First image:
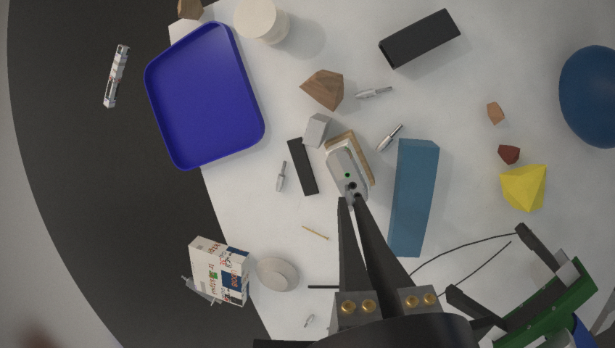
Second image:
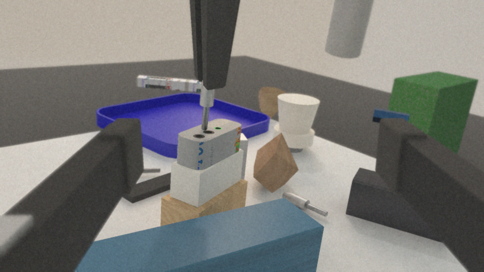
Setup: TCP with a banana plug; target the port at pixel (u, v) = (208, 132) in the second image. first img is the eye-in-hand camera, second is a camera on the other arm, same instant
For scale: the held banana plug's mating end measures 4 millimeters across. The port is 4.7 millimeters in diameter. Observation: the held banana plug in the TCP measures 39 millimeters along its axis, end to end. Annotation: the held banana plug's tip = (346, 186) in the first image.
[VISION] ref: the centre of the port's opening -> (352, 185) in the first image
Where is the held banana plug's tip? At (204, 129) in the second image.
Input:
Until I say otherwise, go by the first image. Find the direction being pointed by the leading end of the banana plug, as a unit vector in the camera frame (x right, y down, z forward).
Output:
[0.06, -0.39, 0.92]
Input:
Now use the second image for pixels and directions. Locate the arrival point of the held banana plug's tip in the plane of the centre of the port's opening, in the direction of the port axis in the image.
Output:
(204, 129)
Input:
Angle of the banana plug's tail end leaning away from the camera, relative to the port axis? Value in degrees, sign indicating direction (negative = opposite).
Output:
-8
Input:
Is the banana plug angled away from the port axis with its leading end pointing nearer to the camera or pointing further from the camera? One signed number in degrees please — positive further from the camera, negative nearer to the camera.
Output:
8
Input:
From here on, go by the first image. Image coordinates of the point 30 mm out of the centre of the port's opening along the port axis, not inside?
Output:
(350, 200)
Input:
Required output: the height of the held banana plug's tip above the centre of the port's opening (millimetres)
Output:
0.3
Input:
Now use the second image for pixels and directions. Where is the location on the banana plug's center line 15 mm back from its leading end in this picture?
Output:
(206, 108)
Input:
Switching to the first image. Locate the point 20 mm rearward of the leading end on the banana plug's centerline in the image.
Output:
(348, 196)
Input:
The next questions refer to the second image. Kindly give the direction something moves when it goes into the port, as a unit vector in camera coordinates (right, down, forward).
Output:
[-0.09, 0.94, 0.33]
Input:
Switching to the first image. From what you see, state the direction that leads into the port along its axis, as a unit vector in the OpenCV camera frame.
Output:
[0.19, -0.34, 0.92]
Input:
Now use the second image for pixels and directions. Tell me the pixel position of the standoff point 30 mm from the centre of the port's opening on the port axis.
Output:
(211, 87)
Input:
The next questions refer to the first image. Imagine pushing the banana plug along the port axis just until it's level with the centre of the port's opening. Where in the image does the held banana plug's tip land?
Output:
(346, 186)
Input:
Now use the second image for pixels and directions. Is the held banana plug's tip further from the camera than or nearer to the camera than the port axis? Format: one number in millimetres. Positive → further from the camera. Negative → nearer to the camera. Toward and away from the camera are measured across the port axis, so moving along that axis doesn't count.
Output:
4.1
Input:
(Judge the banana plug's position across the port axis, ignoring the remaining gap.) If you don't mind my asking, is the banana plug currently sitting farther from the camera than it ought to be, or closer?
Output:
farther
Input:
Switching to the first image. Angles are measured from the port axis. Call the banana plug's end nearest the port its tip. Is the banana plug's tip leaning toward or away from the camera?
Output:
It's leaning toward the camera.
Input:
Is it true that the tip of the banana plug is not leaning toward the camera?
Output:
No
